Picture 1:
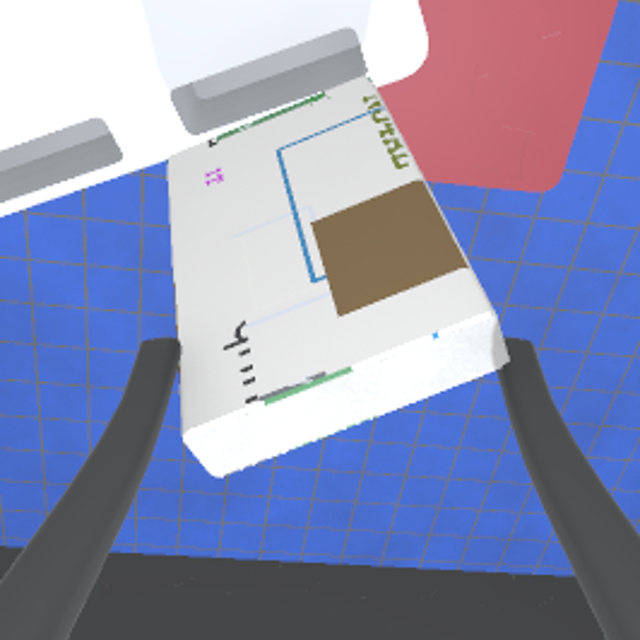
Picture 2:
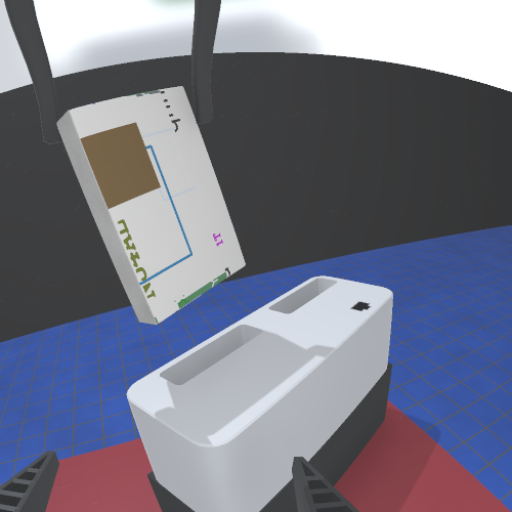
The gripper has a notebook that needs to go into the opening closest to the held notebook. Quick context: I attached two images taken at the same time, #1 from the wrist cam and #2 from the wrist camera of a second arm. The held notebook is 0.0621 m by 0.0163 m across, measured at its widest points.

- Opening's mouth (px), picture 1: (268, 83)
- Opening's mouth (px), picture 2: (214, 351)
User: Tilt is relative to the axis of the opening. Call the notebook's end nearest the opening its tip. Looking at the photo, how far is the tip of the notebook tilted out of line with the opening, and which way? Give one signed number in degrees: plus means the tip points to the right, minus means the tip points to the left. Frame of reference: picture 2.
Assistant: 10.4°
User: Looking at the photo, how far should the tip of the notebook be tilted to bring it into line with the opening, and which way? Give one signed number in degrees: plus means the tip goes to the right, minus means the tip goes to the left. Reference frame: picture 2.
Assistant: -10.4°
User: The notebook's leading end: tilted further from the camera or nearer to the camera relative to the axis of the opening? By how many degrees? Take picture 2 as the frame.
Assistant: Nearer, 2.1°
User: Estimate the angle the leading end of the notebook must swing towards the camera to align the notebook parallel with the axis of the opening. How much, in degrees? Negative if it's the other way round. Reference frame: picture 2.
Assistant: -2.1
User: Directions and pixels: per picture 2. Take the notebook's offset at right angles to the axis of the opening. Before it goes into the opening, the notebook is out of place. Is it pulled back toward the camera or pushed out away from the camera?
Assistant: Pushed out
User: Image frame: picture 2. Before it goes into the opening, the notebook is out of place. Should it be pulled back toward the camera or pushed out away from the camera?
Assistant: Pulled back
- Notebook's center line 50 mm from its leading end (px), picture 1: (306, 245)
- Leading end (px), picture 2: (196, 291)
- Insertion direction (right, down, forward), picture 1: [-0.05, -0.53, 0.85]
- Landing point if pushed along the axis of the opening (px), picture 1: (278, 92)
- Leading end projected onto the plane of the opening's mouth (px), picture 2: (206, 350)
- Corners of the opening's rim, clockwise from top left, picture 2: (157, 374), (242, 323), (265, 330), (179, 386)
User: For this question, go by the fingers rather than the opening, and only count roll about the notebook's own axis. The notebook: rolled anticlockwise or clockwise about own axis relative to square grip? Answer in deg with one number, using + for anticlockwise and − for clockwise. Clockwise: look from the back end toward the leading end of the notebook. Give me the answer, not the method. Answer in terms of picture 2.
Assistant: 18.9
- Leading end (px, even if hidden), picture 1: (276, 137)
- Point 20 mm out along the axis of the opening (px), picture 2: (208, 316)
